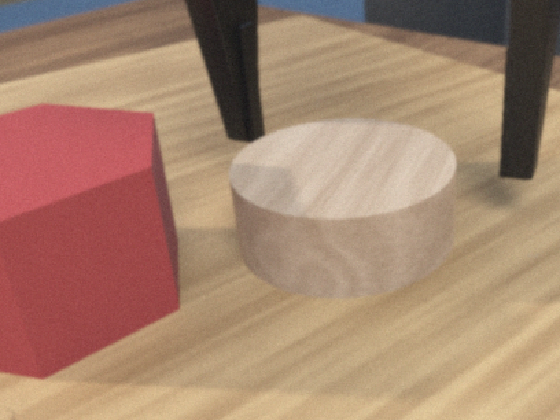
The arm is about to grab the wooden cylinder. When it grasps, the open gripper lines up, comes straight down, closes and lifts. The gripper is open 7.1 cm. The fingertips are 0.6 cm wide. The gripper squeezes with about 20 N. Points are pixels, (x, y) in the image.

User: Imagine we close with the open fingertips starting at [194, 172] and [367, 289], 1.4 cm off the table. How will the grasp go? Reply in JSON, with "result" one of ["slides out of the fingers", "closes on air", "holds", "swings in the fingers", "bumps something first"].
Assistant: {"result": "slides out of the fingers"}
